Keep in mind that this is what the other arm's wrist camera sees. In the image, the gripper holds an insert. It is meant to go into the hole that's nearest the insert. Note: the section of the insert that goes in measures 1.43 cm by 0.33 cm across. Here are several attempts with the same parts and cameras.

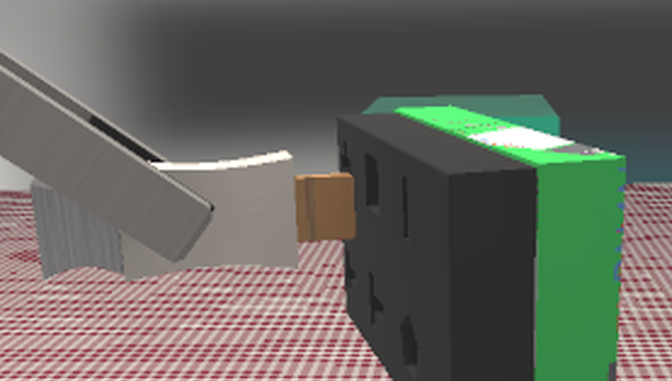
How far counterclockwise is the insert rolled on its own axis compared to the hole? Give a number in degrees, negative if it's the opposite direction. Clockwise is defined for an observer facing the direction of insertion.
0
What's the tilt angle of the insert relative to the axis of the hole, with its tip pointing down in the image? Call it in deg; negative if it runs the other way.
1
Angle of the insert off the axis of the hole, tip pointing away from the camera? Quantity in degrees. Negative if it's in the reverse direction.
-1
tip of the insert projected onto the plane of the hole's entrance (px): (404,201)

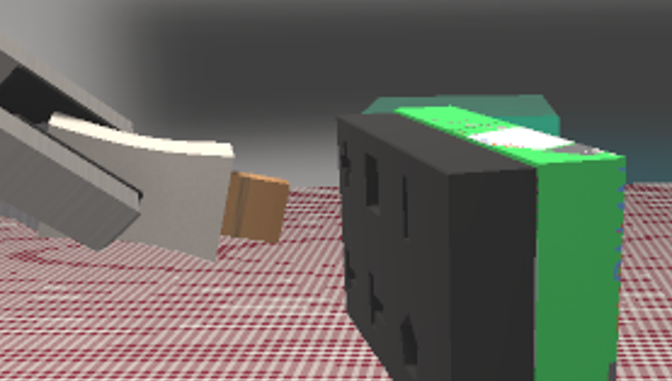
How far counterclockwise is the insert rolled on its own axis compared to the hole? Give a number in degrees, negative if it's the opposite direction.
-8
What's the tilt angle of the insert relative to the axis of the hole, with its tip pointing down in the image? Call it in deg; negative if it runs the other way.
13
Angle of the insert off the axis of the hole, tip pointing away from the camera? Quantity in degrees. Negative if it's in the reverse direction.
3
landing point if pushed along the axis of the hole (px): (398,203)

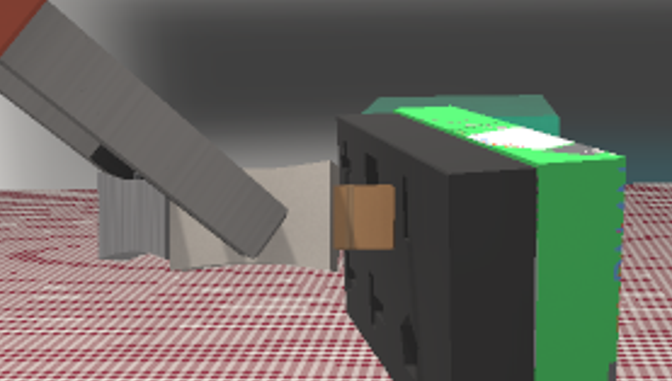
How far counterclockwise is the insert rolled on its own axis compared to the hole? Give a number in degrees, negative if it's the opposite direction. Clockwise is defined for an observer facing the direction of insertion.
17
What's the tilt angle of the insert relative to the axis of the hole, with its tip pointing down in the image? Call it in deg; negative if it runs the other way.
4
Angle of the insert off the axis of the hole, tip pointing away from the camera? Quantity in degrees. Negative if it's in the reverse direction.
-21
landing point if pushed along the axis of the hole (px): (407,216)

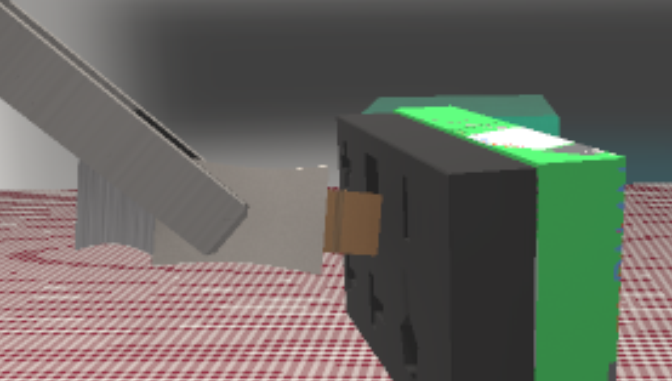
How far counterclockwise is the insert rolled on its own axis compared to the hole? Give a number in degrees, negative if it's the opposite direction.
9
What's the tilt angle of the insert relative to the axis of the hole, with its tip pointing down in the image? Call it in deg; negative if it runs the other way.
9
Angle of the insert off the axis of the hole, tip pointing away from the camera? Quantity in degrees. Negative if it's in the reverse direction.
2
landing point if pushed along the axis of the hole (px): (399,223)

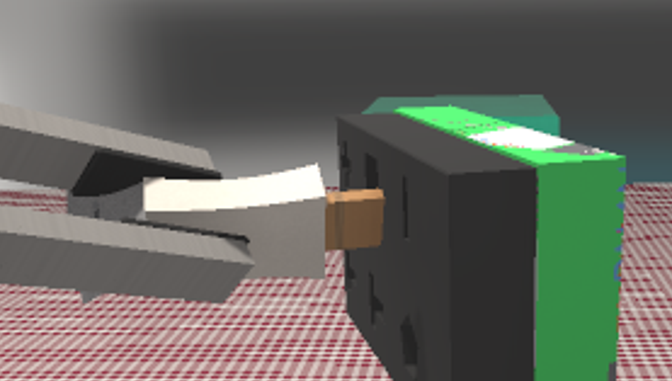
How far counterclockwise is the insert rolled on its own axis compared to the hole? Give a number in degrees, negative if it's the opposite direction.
-29
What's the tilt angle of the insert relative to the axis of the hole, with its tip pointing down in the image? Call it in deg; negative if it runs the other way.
-1
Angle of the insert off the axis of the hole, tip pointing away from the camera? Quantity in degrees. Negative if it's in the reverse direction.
-2
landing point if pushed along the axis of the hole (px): (406,215)

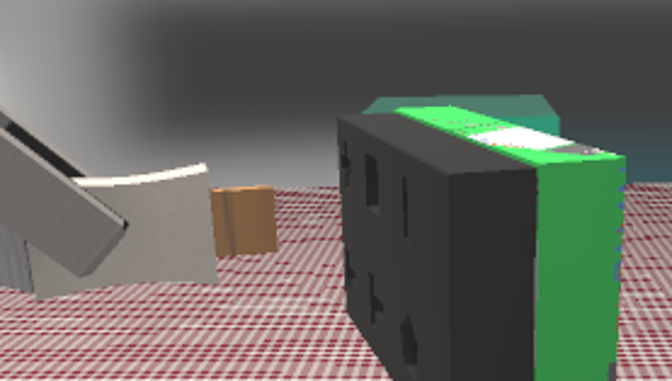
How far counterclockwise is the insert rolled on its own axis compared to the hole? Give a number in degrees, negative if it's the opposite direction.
0
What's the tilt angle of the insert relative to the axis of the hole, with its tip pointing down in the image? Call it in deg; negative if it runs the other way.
0
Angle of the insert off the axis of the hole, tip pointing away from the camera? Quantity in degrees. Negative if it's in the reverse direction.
0
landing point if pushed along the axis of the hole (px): (405,208)

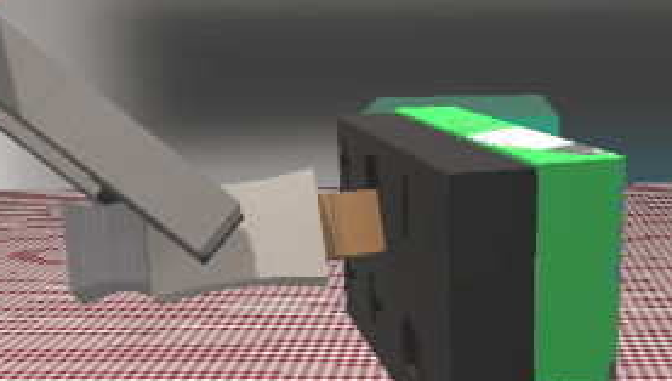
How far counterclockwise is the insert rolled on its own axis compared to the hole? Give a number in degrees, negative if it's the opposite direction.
27
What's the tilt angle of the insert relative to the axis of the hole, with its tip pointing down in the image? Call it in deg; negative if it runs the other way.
-1
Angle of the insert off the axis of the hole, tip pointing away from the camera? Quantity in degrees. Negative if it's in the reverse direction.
-4
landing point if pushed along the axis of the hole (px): (408,219)
